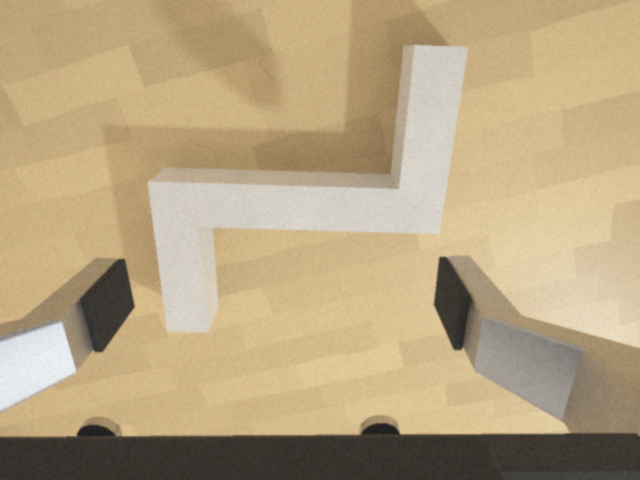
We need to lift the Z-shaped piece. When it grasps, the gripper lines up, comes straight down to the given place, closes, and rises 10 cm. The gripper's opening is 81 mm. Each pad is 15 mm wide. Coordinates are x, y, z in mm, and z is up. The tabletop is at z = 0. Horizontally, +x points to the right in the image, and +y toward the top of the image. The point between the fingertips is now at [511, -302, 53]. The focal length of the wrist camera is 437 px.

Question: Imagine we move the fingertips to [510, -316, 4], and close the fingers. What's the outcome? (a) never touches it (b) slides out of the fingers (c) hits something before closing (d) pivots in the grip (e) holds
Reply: c

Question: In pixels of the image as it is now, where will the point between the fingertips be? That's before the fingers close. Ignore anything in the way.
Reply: [291, 249]

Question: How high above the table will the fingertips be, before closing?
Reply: 4 mm
